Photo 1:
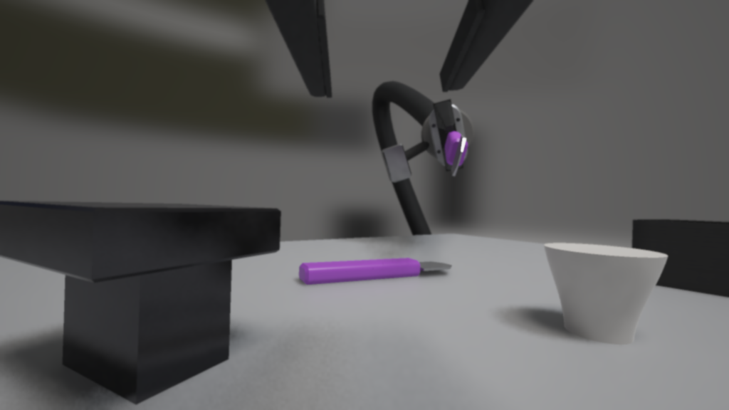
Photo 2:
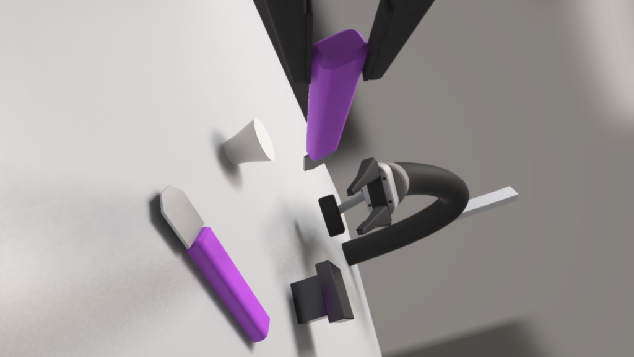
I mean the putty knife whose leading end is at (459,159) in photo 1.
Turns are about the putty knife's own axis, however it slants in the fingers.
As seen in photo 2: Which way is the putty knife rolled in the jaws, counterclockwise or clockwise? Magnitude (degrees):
26° counterclockwise
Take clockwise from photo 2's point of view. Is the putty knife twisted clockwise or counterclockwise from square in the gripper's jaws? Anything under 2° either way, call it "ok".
Counterclockwise
